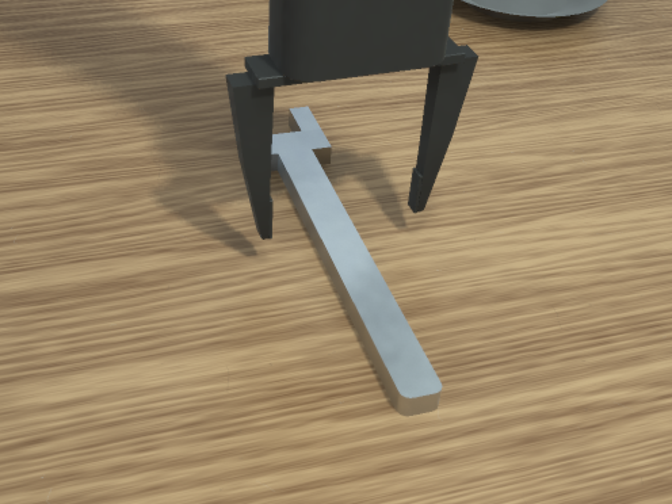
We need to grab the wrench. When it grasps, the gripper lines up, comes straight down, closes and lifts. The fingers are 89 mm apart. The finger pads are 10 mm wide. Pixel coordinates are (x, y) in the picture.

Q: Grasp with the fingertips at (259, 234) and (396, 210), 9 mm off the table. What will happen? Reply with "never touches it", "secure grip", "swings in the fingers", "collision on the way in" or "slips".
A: secure grip
